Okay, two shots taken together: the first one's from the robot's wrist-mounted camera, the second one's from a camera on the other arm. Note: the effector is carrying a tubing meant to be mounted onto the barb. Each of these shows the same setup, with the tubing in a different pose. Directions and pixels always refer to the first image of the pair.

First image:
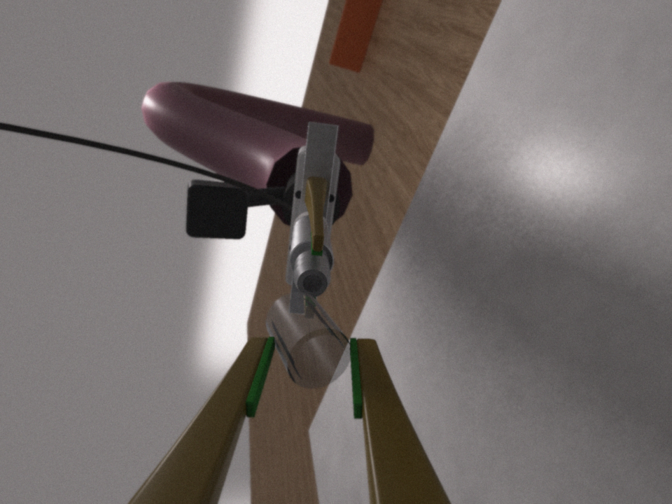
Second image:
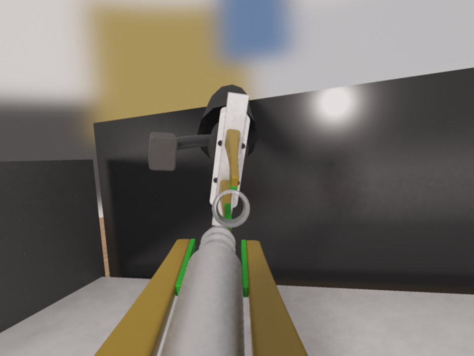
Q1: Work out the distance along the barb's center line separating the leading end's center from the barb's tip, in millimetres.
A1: 21 mm

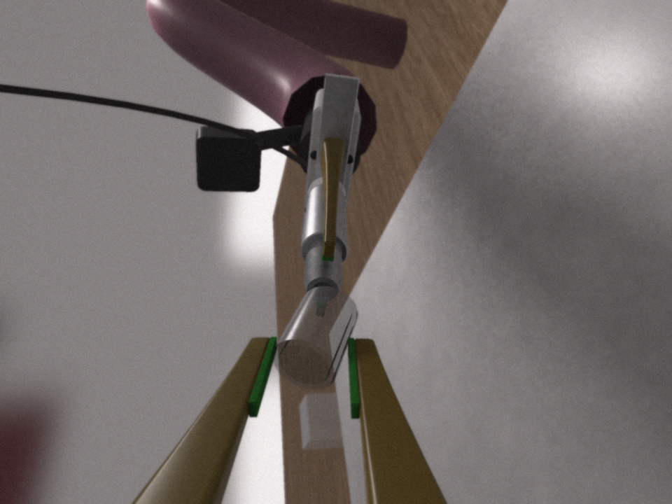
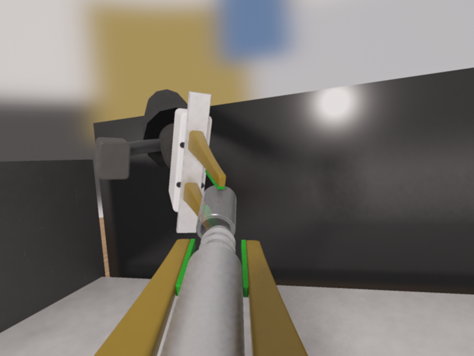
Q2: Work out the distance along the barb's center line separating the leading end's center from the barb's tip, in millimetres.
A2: 13 mm

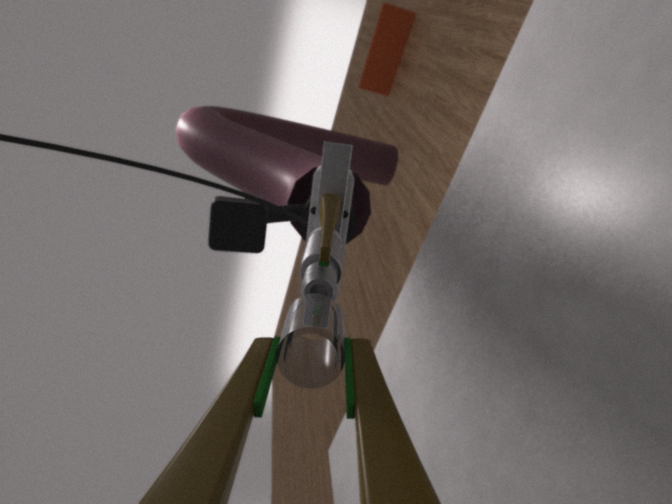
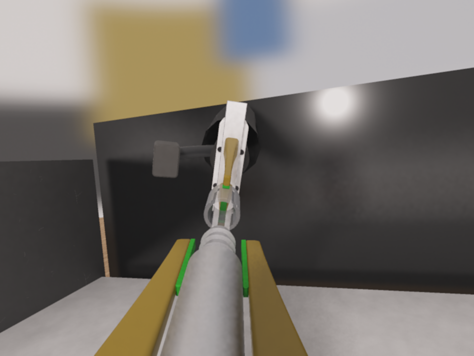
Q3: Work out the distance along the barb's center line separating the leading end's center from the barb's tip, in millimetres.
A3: 26 mm

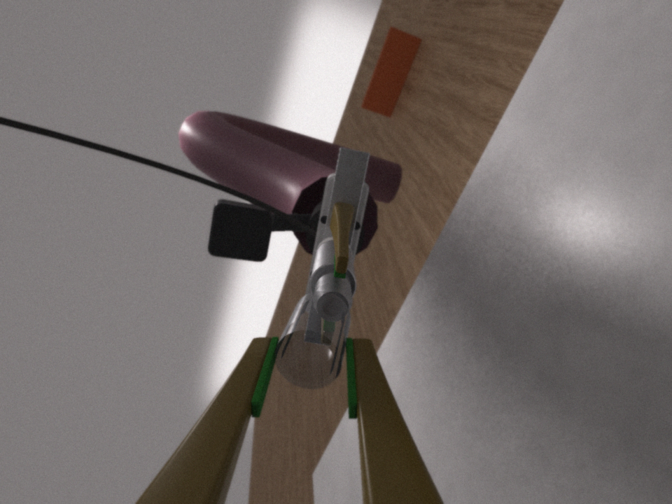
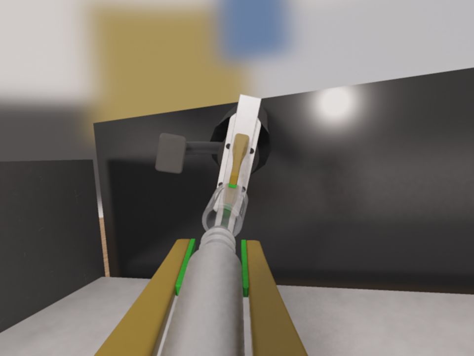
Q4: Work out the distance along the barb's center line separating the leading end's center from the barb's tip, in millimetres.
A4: 9 mm

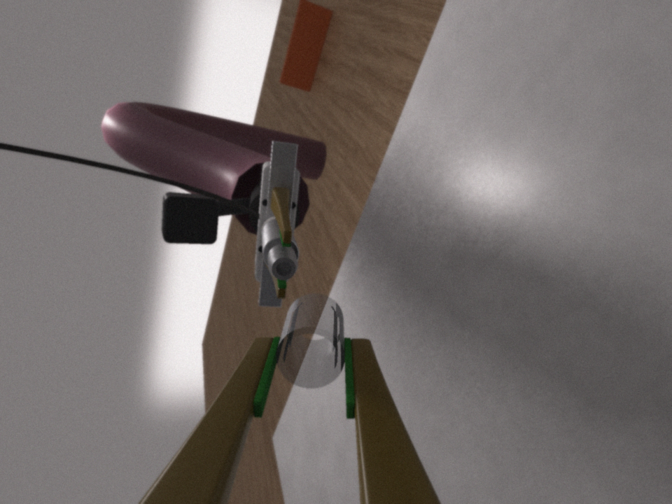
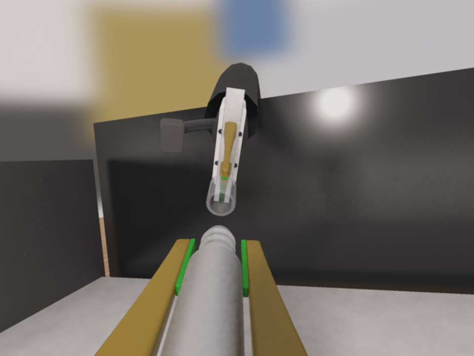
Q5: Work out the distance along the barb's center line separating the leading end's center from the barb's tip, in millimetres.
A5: 64 mm

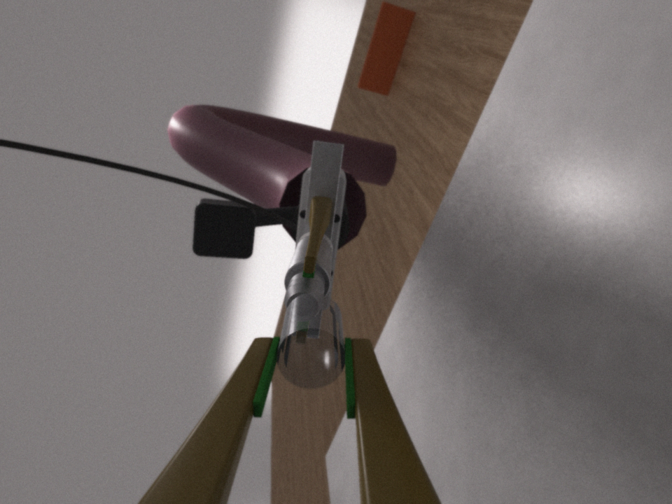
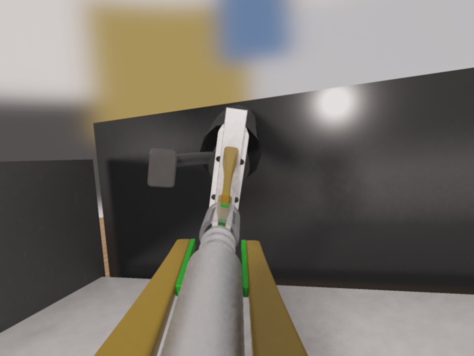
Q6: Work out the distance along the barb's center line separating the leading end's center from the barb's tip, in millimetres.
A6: 10 mm
